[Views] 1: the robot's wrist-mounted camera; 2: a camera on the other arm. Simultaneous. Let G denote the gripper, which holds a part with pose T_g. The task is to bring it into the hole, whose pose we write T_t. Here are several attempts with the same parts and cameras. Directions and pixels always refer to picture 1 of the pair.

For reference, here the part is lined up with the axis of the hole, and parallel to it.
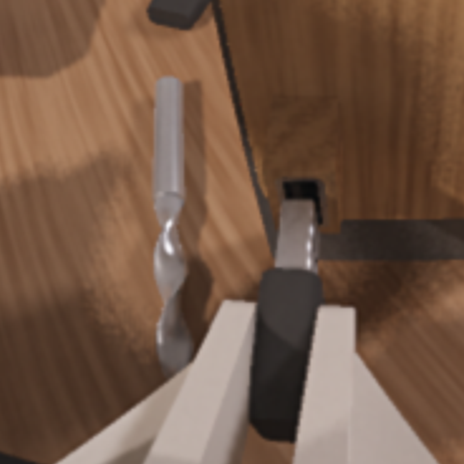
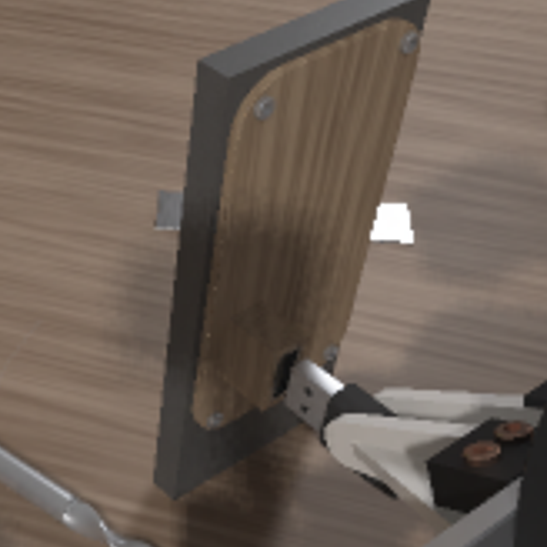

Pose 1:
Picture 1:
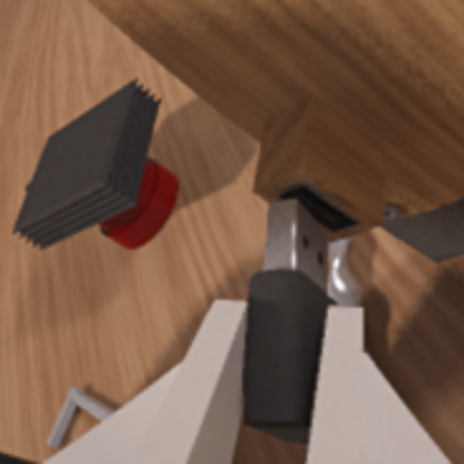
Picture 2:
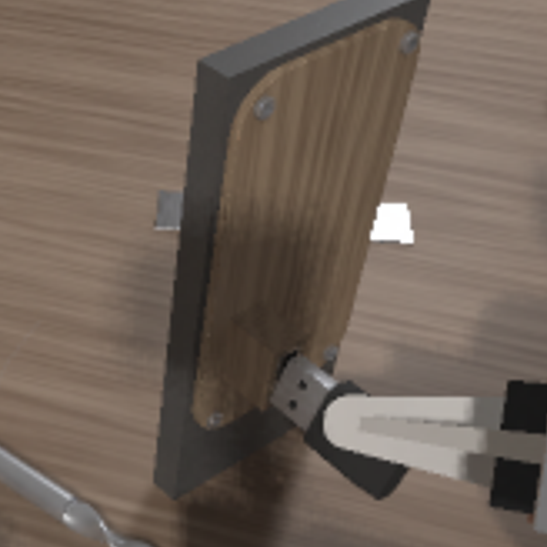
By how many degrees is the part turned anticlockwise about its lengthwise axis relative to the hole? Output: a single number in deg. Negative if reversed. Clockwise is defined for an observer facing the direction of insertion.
-18

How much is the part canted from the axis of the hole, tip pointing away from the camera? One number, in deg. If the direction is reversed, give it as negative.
-1

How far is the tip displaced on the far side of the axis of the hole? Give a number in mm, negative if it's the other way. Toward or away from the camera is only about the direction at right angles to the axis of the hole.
0

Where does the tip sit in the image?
(299, 219)

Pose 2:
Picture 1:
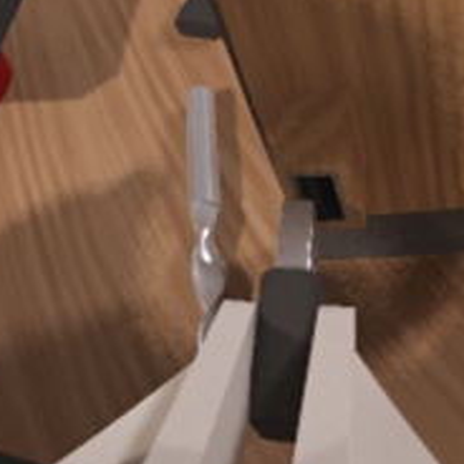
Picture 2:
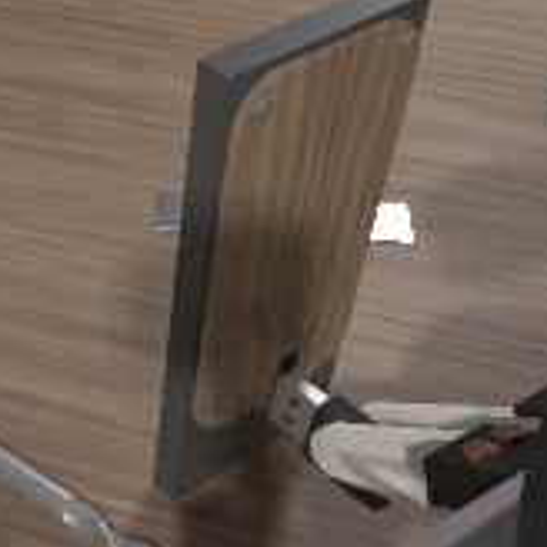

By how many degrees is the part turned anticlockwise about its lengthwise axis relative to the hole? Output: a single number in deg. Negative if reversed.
-7

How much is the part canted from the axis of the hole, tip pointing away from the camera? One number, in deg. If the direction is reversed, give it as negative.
0

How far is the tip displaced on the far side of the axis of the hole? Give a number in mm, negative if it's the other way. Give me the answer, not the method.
3

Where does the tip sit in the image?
(301, 220)

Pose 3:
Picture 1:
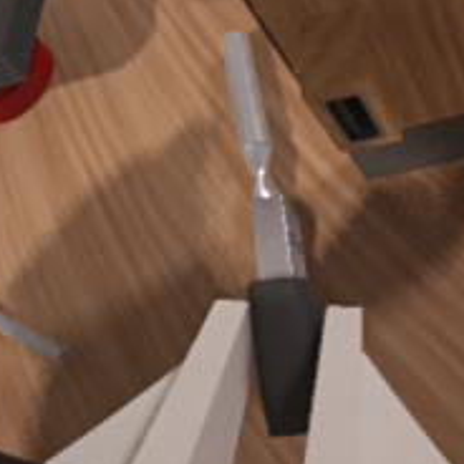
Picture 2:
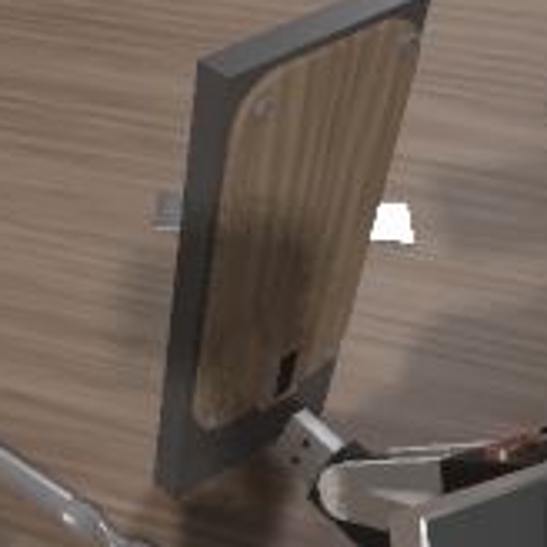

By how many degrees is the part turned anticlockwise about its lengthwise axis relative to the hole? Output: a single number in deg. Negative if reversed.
-11

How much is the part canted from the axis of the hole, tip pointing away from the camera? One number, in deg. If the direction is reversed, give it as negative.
-7

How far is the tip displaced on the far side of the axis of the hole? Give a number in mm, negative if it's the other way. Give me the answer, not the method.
4

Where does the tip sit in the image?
(275, 208)

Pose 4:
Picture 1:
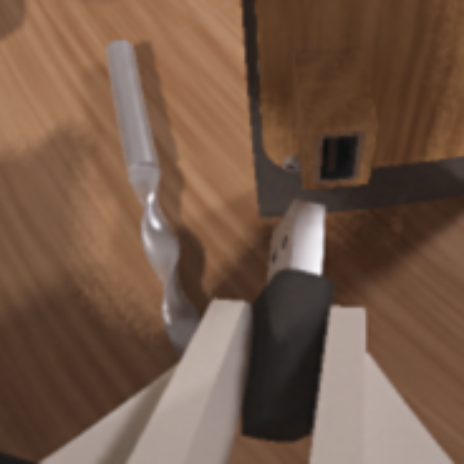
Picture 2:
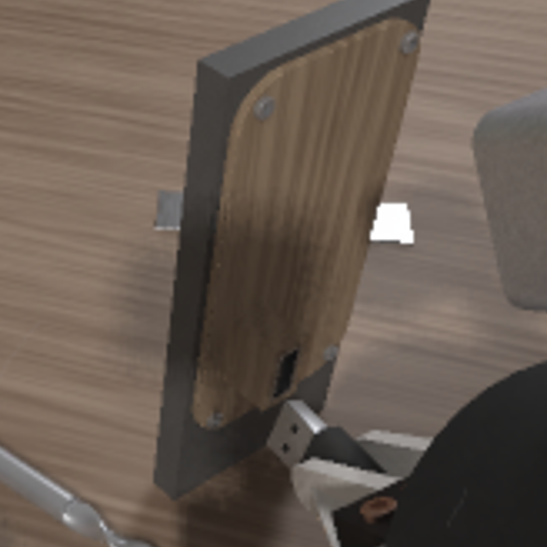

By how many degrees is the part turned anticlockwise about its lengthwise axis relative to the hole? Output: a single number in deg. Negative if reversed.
-18

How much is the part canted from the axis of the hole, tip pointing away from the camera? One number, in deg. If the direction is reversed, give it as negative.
5

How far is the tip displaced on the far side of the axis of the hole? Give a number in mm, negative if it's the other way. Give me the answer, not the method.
4

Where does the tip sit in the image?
(298, 219)
